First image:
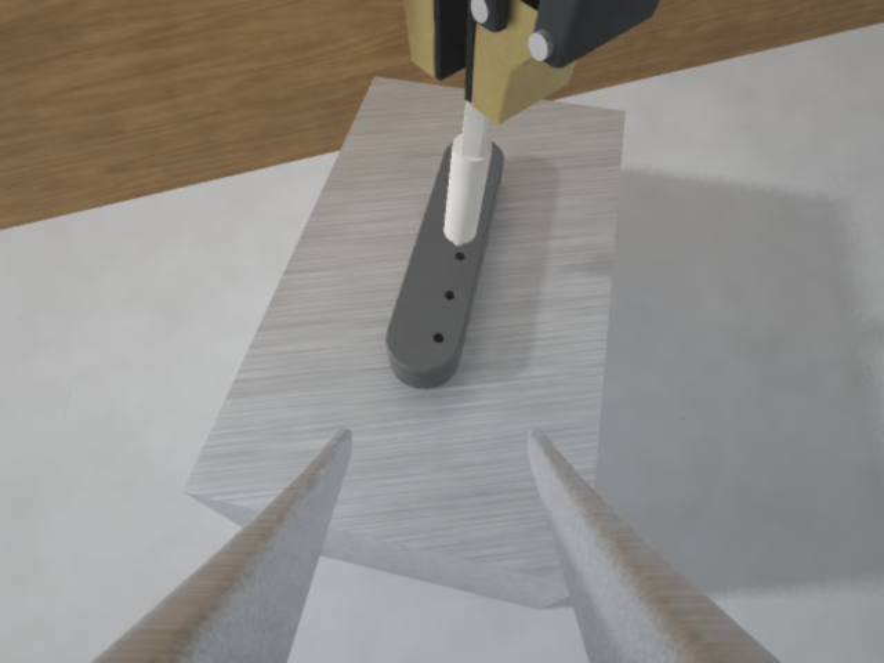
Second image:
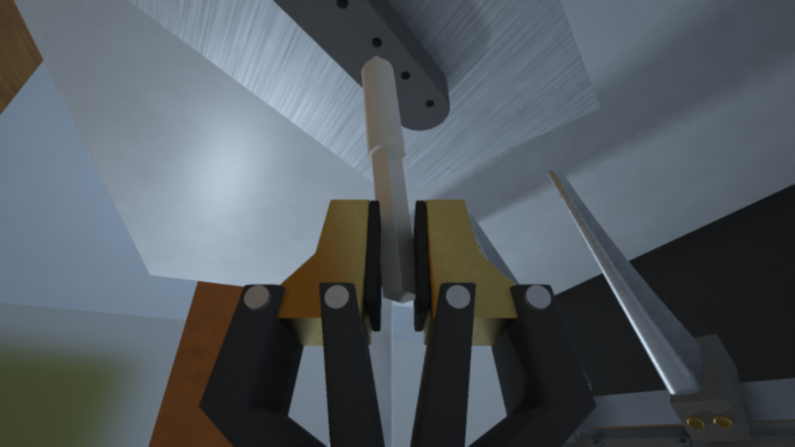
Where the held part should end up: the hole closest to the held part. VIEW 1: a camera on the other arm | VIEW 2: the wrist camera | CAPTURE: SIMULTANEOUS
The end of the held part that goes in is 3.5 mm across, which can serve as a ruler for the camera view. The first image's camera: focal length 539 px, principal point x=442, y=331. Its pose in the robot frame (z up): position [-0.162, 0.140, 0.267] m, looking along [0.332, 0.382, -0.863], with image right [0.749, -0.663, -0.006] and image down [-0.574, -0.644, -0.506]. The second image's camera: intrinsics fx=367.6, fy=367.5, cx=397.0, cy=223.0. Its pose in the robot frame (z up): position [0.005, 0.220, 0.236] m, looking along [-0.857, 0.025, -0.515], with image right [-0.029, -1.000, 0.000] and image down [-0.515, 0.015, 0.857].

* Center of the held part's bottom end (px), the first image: x=458, y=242
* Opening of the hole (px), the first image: x=460, y=255
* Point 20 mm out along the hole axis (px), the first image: x=461, y=218
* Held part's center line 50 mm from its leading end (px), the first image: x=474, y=133
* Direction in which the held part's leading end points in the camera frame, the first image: [-0.06, 0.44, 0.90]
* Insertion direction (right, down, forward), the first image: [0.01, 0.51, 0.86]
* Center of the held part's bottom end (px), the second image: x=376, y=60
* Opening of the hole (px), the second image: x=376, y=42
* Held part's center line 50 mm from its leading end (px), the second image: x=388, y=169
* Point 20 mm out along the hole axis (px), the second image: x=375, y=78
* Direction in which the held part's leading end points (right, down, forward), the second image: [-0.10, -0.85, 0.51]
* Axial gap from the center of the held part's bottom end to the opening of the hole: 0.009 m
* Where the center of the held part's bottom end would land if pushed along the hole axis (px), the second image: x=376, y=45
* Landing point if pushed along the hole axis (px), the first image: x=458, y=257

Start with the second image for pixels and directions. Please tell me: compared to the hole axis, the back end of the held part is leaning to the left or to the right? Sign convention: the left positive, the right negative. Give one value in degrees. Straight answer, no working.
-6

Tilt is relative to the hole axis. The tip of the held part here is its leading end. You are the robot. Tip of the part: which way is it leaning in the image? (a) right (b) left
b

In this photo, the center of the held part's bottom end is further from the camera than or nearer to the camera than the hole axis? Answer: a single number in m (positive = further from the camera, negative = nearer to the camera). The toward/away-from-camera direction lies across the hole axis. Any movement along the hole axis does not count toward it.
0.001

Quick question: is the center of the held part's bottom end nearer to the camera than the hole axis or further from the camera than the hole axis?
Further

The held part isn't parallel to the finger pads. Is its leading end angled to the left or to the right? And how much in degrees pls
Left, 6 degrees
